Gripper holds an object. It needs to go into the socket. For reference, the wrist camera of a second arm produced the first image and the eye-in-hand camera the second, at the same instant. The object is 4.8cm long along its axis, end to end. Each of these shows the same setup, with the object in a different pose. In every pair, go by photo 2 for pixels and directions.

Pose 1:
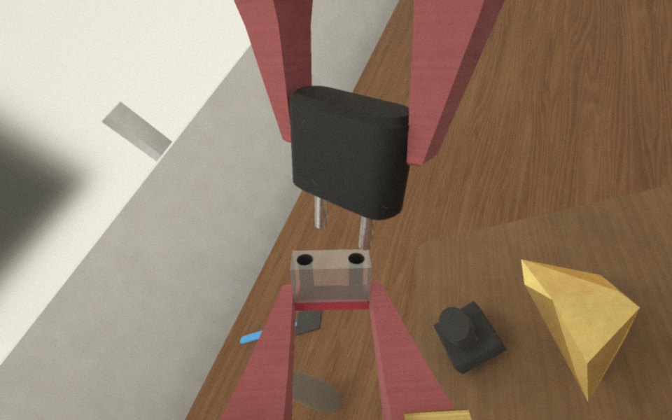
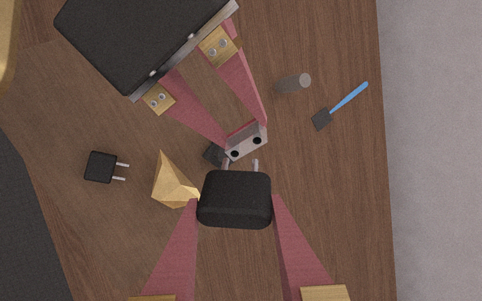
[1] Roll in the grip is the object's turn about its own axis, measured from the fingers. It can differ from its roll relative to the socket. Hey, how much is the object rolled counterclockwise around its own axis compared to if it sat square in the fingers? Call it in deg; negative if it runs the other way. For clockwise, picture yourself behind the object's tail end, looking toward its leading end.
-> 0
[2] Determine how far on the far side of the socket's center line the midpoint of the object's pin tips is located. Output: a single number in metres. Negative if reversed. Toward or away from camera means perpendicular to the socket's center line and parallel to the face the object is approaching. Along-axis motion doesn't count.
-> 0.003
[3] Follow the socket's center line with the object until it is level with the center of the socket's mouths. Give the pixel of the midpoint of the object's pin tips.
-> x=241, y=151

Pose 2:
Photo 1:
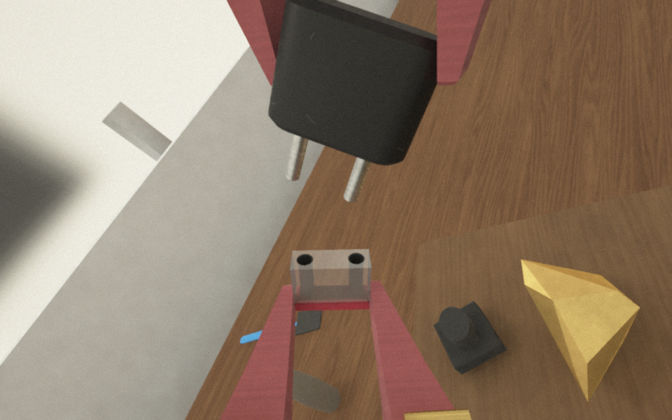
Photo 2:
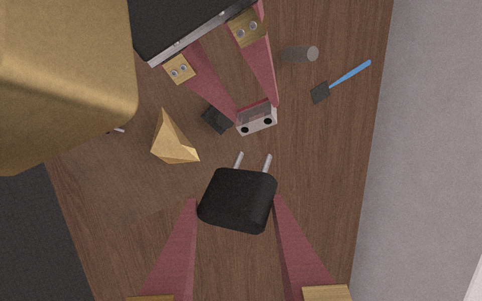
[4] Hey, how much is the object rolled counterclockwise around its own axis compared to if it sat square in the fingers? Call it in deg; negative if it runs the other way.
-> 16
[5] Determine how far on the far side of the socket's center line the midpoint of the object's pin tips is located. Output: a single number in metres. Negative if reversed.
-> -0.004
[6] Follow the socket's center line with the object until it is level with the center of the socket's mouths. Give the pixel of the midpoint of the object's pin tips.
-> x=256, y=121

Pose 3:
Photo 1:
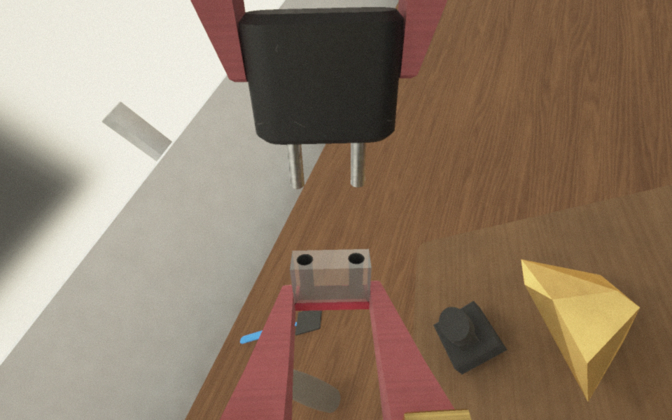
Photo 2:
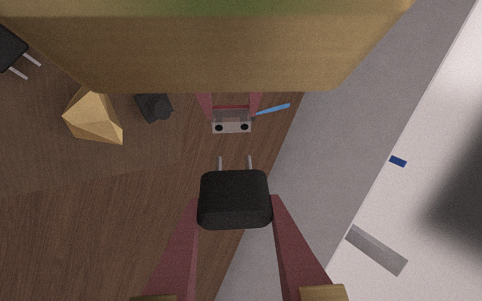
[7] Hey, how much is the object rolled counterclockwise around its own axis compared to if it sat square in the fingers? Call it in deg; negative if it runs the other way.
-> 0
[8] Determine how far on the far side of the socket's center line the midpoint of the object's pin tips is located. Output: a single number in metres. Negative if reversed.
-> 0.000
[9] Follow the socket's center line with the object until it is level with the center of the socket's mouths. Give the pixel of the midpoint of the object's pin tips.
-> x=231, y=127

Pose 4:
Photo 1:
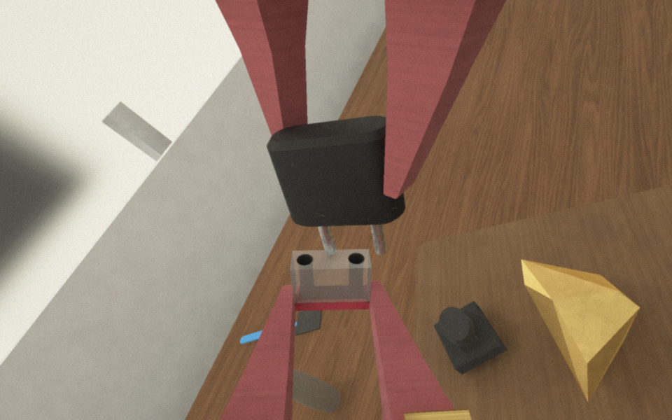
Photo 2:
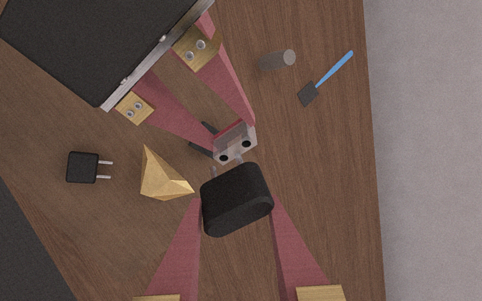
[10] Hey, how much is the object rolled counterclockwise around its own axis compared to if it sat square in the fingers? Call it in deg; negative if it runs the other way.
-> 25
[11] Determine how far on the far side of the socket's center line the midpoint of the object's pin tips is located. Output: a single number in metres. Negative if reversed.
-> 0.007
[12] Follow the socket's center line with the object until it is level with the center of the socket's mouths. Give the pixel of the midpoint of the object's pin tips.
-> x=224, y=159
